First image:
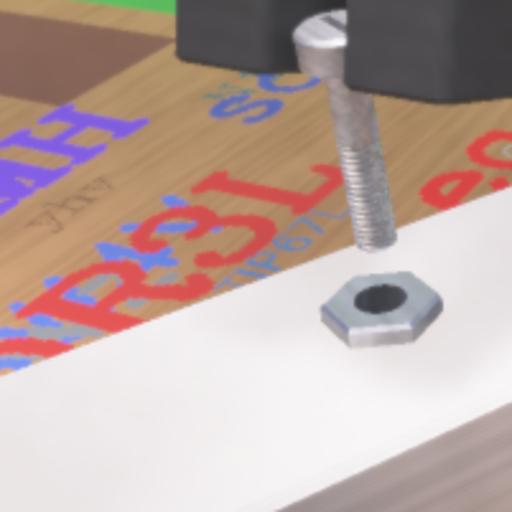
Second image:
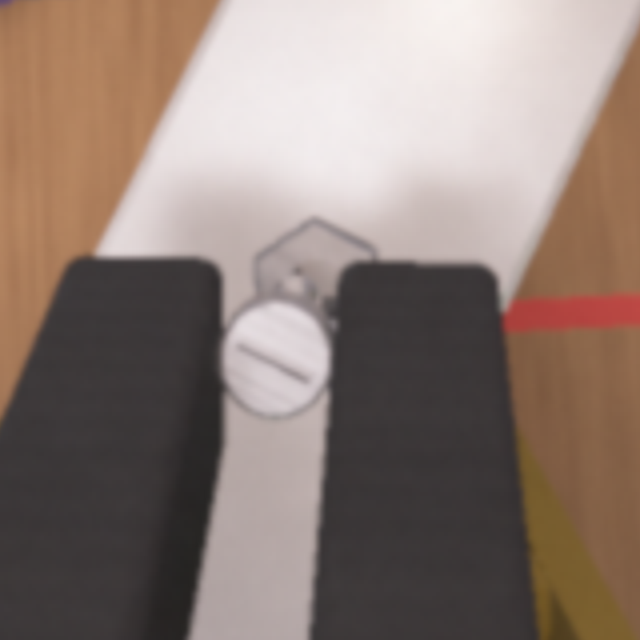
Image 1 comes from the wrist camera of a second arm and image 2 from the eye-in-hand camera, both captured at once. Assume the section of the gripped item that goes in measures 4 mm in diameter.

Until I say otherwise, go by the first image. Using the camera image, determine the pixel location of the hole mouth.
(380,298)
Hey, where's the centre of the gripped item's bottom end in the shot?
(376,241)
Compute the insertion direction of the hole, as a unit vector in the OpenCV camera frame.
[0.04, 0.85, 0.52]
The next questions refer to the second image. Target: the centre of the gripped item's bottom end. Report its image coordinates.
(296,300)
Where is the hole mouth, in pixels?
(316,292)
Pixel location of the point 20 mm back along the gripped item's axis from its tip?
(277,354)
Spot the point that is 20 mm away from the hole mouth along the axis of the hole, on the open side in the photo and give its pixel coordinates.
(292,344)
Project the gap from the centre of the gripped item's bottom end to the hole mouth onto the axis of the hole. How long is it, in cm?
0.70 cm
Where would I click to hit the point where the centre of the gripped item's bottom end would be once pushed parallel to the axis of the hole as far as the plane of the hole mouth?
(304,284)
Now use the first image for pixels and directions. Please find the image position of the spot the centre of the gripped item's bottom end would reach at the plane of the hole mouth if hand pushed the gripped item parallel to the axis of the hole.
(385,304)
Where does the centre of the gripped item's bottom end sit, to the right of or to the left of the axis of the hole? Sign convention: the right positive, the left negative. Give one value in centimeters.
0.04
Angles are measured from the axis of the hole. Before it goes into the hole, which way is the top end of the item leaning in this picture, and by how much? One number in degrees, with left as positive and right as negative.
2°
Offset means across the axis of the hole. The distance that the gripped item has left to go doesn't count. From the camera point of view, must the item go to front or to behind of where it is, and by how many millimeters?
To behind, 1.1 mm
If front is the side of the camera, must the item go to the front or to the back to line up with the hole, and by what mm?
To the back, 1.1 mm.
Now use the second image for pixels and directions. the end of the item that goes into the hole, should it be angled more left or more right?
right
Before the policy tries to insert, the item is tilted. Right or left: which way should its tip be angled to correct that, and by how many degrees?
Right, 2 degrees
